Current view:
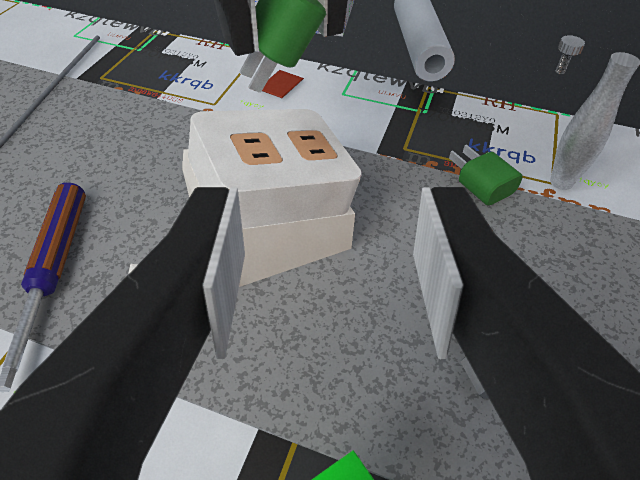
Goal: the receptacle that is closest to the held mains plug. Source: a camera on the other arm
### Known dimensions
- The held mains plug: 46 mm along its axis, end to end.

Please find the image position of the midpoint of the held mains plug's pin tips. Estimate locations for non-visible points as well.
(249, 82)

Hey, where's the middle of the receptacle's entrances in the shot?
(256, 147)

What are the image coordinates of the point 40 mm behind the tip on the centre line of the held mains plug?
(294, 3)

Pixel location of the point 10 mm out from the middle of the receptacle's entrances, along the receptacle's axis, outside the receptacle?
(259, 131)

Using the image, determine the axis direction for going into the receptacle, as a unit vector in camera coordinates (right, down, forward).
[-0.24, 0.70, 0.67]

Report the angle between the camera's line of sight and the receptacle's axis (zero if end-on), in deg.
56°

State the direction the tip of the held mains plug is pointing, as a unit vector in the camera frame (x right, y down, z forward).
[-0.54, 0.69, 0.48]

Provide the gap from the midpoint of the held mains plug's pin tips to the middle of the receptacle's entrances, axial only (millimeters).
37 mm

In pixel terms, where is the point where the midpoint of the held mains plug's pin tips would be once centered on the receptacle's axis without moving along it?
(268, 83)

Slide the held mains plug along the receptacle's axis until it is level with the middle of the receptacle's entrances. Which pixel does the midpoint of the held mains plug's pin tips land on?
(239, 148)

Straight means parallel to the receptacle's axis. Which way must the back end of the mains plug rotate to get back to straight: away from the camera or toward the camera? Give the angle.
Toward the camera, 8°

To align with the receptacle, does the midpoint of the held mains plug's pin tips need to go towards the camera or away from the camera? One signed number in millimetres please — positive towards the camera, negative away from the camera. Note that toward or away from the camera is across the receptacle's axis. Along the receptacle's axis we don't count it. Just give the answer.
-4

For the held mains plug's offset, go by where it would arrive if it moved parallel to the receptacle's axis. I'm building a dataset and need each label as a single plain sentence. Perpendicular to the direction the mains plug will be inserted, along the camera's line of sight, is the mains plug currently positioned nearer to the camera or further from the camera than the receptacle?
It is positioned nearer to the camera.

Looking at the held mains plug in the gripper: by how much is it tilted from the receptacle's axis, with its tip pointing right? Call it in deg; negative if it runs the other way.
-19

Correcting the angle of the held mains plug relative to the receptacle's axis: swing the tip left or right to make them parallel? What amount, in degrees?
right, 19°

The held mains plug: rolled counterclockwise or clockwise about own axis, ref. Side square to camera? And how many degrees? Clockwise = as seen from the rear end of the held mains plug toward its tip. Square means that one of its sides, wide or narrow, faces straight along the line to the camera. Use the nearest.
counterclockwise, 32°

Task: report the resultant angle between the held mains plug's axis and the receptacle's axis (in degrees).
21°
